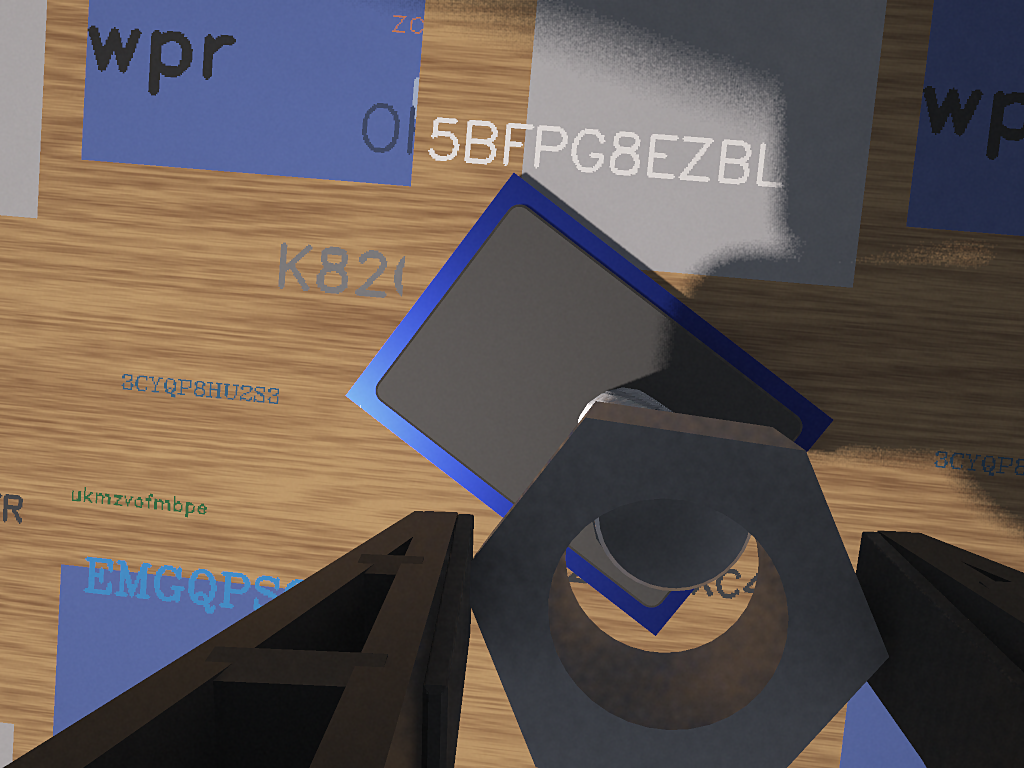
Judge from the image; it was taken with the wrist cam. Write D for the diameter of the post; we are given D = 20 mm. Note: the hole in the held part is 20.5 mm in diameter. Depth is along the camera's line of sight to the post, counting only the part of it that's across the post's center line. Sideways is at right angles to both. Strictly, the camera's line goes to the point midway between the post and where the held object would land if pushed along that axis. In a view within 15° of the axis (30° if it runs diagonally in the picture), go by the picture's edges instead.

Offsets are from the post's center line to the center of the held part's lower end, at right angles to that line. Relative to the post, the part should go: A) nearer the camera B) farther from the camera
A
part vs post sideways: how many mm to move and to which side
3.9 mm, right
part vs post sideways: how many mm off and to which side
3.9 mm, left
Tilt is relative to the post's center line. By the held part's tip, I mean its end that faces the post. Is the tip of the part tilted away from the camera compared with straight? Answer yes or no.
yes
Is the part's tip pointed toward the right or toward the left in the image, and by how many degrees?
Toward the right, 5.1°
